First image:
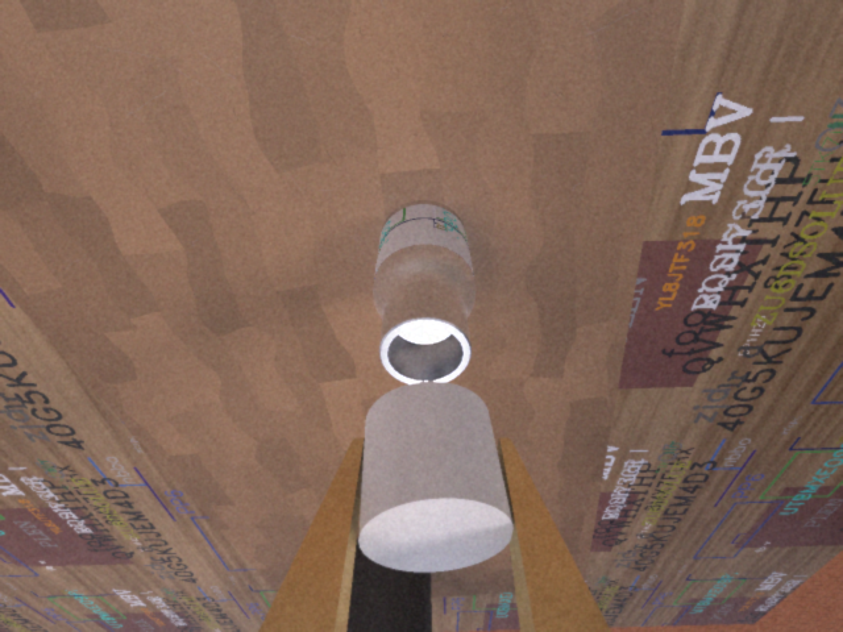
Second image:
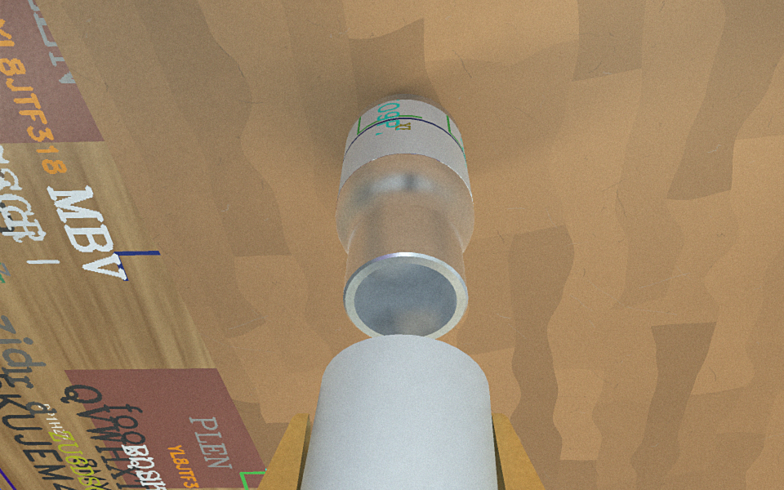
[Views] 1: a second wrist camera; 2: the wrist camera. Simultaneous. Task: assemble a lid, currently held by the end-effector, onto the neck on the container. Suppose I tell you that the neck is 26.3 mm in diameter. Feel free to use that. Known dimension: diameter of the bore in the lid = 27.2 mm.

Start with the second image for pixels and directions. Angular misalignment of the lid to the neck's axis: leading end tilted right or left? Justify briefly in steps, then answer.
Leading end at (404, 392)
10 mm back along its center line: (402, 441)
If it were straight, that would be at (405, 441)
The difference has a component of 2.9 px left
At about 6.09 px/mm, that's 2.9 / 6.09 = 0.5 mm
Its rear end leans asin(0.5 / 10) = 3° that way, so its leading end points right
Answer: right
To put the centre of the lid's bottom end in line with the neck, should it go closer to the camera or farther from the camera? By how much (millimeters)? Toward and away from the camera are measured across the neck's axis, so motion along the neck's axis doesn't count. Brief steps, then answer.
The second image: leading end at (404, 392), neck at (405, 303)
The first image: leading end at (427, 423), neck at (425, 355)
Let g be the gap along the axis, d the offset away from the second image's camera, and s the offset to the right in the second image
s ≈ -0.2 mm
In the second image it looks 15.8 mm out along the axis: 0.68 g + 0.73 d = 15.8
In the first image it looks 16.3 mm out along the axis: 0.68 g - 0.73 d + 0.01 s = 16.3
Solving: g = 23.6 mm, d = -0.3 mm
Answer: 0.3 mm farther
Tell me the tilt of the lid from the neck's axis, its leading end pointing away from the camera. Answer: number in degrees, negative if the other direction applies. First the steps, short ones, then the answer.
If it were straight, the lid would be seen about 51° from end-on
It's seen about 51° from end-on
Its rear end leans 51 - 51 = 0°
Answer: 0
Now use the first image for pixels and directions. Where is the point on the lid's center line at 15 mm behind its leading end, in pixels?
(432, 479)
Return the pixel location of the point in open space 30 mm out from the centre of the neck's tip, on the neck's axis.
(426, 445)
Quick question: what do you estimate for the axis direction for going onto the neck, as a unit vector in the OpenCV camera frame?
[-0.01, -0.61, 0.79]
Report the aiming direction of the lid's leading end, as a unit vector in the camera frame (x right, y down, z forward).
[-0.06, -0.62, 0.78]
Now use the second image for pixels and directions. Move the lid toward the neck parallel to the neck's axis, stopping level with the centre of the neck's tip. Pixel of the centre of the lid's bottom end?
(404, 301)
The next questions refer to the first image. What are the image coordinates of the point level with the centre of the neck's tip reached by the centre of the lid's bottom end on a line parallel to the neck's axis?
(426, 355)
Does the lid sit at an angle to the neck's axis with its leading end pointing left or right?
left
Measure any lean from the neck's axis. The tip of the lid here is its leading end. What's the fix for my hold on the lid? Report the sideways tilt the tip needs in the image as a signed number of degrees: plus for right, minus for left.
3°
